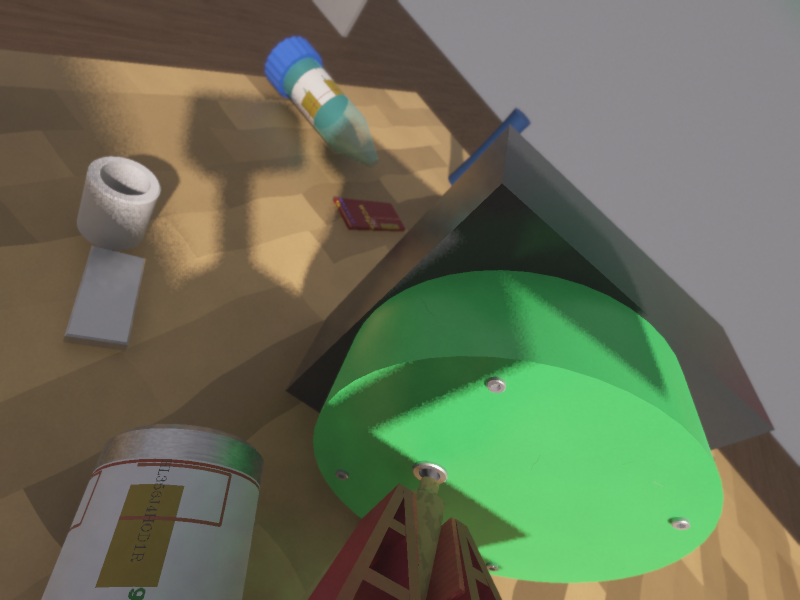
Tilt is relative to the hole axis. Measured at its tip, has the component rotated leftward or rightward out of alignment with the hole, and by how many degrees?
Rightward, 2.6°
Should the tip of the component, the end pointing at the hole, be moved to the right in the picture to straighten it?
No
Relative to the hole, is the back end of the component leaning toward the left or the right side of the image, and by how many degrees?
Toward the left side, 2.6 degrees
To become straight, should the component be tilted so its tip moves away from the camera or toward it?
It should be tilted so its tip moves away from the camera.
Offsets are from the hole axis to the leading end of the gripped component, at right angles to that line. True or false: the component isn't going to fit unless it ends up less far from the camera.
True
